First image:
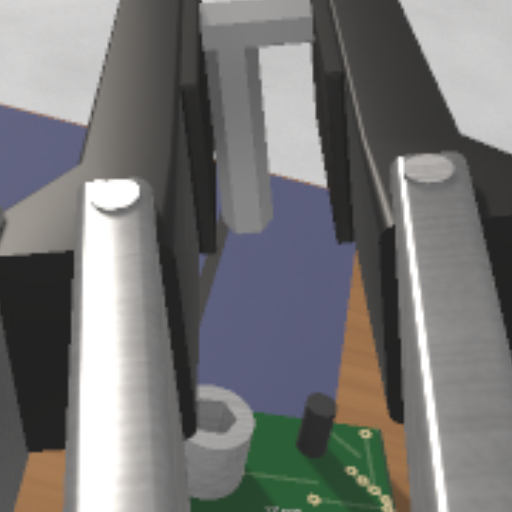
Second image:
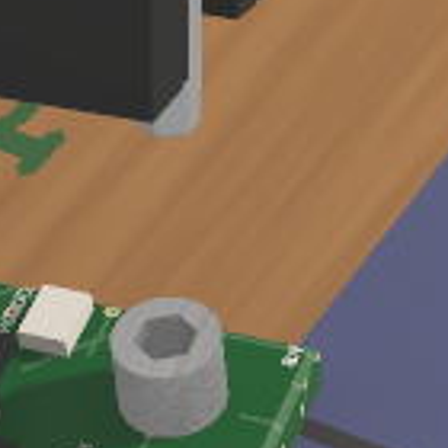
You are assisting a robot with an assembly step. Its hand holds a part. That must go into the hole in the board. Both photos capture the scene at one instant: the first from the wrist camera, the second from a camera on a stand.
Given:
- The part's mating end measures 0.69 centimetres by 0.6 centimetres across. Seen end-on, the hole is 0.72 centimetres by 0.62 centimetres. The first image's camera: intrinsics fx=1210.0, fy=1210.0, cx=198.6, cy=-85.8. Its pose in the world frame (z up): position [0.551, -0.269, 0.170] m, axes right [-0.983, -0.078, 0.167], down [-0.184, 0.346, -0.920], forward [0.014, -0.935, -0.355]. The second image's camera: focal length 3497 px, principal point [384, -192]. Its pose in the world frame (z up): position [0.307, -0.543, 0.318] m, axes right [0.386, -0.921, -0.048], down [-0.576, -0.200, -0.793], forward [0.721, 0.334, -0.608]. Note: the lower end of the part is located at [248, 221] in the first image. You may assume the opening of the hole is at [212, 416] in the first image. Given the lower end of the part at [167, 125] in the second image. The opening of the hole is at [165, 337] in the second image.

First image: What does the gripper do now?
Swing the part's upper end 15 degrees right and 3 degrees to the far side, pivoting on its tip. Move the part 1.0 mm right and 2.7 mm to the near side. Then guide it straight in.
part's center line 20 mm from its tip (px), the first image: [235, 94]
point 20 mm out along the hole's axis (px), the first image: [237, 303]
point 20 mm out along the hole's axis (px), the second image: [149, 203]
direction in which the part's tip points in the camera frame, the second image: [-0.03, 0.92, 0.39]
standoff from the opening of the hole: 31.5 mm
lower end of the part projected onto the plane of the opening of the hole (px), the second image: [192, 339]
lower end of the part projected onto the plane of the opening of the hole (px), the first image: [209, 401]
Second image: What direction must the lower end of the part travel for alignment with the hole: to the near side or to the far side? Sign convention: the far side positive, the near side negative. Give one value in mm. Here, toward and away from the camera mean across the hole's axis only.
0.8
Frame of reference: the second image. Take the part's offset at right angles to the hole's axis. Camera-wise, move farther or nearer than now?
Farther
